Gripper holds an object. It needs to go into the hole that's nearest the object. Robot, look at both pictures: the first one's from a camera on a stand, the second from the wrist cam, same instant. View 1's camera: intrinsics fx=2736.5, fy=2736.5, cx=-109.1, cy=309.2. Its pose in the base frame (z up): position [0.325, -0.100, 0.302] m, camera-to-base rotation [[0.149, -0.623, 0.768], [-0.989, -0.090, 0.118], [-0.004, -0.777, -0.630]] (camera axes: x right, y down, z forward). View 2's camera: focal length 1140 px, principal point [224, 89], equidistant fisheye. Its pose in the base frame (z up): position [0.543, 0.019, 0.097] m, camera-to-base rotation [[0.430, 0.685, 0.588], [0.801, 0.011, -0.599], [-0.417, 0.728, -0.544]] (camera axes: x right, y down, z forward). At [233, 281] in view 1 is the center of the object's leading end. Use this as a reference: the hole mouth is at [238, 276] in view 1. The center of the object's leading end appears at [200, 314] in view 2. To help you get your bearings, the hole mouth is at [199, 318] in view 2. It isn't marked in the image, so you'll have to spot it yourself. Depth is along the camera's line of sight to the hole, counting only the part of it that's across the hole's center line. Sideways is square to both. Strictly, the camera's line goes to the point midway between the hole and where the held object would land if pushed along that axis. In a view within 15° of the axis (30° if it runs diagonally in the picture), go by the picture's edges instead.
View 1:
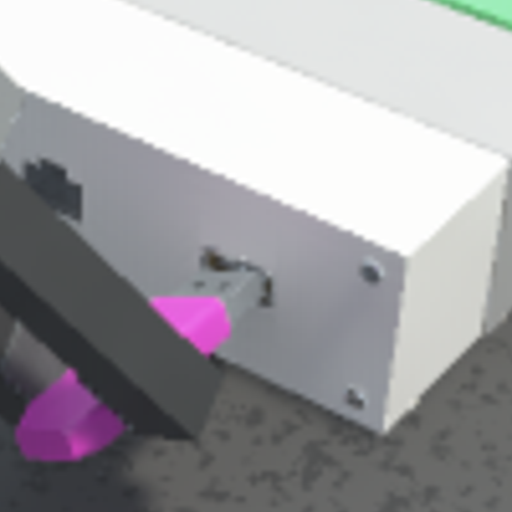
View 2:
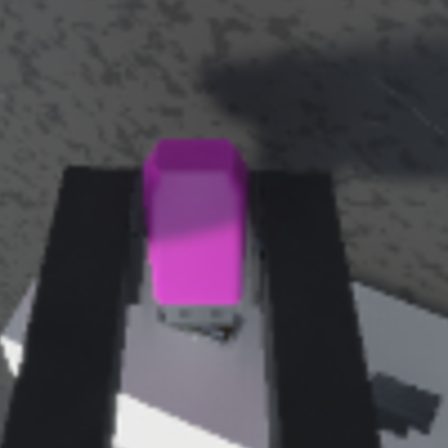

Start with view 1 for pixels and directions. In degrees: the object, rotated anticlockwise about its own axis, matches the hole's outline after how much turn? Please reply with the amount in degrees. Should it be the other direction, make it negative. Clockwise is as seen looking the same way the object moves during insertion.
-24
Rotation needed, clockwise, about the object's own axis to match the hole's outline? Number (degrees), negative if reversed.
24
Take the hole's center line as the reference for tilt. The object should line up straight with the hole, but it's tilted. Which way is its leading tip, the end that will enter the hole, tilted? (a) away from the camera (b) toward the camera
a
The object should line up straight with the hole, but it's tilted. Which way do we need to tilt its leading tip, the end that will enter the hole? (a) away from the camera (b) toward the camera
b
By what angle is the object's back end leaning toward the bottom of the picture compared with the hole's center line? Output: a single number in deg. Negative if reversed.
0
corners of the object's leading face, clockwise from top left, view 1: [200, 269], [259, 270], [266, 294], [207, 292]
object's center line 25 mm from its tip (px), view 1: [149, 354]
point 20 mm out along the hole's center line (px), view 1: [170, 336]
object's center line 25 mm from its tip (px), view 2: [198, 251]
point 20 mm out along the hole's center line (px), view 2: [201, 267]
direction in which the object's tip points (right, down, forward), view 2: [0.00, 0.57, 0.82]
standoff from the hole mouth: 1.5 mm
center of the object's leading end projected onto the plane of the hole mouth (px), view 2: [200, 317]
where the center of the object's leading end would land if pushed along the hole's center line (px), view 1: [238, 277]
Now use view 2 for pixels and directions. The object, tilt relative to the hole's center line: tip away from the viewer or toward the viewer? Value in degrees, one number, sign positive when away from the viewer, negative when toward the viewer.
2
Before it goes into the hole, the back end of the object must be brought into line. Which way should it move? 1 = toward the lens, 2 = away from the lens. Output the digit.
2
